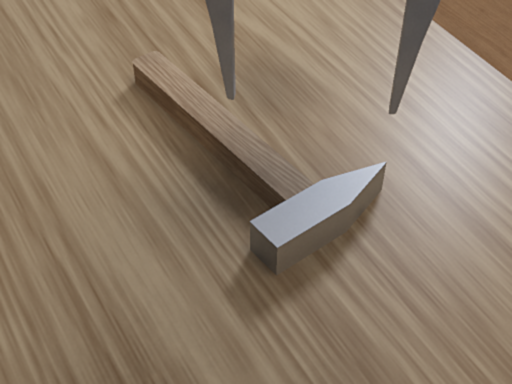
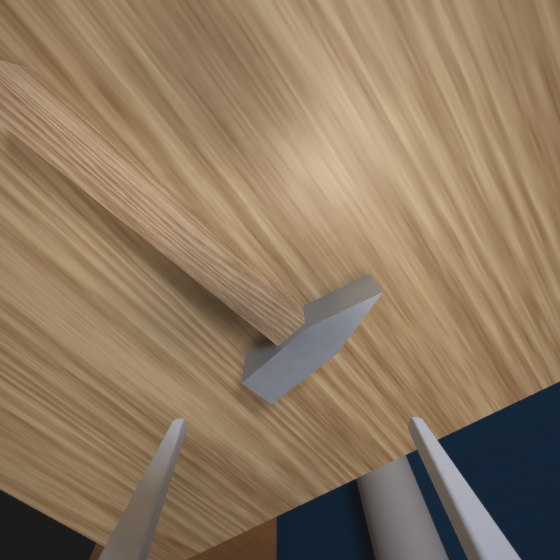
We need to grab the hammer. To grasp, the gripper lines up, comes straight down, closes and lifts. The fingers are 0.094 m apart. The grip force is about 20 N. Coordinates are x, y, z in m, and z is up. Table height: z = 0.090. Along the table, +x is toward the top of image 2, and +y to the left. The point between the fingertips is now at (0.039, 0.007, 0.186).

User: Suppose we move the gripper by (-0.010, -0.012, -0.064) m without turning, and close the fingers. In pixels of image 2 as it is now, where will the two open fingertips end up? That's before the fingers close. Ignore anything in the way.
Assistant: (233, 349) and (385, 349)

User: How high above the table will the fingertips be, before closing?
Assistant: 0.032 m

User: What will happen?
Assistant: The fingers miss it, and close on air.

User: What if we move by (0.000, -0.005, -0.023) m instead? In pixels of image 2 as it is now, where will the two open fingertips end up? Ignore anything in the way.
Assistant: (207, 385) and (400, 384)

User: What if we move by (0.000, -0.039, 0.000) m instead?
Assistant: (278, 423) and (499, 421)

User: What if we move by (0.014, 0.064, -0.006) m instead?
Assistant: (30, 390) and (256, 389)
